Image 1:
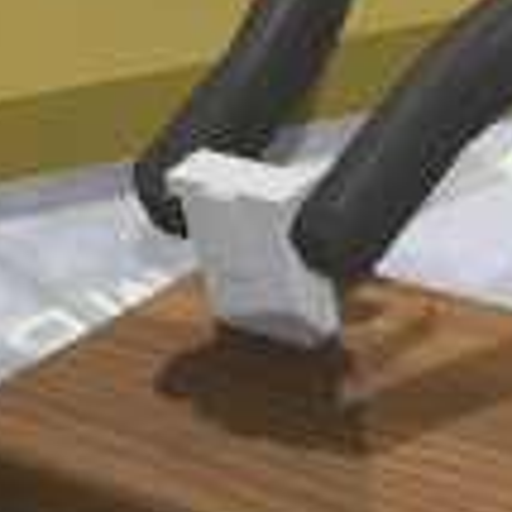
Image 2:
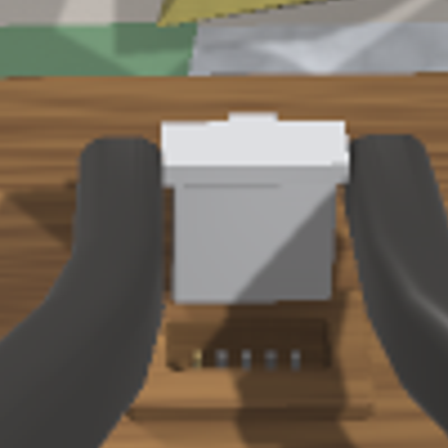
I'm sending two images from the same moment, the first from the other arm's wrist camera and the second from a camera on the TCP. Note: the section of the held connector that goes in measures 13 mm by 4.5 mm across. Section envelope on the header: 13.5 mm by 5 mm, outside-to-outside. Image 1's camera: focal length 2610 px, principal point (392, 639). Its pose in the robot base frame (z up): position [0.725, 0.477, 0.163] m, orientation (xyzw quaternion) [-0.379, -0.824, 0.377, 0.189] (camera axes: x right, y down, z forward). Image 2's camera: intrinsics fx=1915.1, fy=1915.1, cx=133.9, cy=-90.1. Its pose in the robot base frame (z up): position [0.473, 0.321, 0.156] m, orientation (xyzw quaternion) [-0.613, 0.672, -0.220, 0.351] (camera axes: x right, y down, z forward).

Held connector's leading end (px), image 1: (276, 323)
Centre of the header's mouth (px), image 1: (321, 303)
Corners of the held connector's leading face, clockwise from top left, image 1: (211, 321), (242, 298), (343, 326), (312, 350)
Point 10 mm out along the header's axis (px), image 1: (307, 207)
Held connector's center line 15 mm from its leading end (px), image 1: (241, 183)
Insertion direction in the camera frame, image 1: [0.12, 0.83, 0.54]
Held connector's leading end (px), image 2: (250, 283)
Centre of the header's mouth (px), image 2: (247, 344)
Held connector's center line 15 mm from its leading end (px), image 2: (254, 151)
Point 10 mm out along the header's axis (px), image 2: (250, 268)
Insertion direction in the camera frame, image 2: [0.02, 0.74, 0.67]
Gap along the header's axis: 0.4 mm
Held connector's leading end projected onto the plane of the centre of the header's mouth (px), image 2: (250, 286)
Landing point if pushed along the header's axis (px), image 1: (277, 327)
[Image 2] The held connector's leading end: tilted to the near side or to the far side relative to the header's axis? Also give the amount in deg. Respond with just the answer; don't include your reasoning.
Near side, 6°
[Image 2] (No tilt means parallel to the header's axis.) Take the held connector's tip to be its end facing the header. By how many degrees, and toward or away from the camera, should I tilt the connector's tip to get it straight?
6 degrees, away from the camera.
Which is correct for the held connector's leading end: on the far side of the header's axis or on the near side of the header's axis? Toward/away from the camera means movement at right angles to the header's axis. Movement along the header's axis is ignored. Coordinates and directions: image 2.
Far side
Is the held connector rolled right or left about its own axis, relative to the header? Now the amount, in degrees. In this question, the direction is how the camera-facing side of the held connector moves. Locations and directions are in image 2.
0°
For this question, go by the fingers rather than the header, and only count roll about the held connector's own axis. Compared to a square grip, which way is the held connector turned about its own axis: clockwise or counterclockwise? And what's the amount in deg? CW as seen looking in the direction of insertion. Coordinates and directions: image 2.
0°
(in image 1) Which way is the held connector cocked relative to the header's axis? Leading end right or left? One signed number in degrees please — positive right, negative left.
4
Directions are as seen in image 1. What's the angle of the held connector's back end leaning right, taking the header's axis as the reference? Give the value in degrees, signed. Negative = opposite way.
-4
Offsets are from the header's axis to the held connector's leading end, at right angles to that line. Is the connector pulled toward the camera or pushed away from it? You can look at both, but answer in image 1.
pulled
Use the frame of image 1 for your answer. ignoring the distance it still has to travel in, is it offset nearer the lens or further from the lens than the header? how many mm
nearer the lens, 3.7 mm
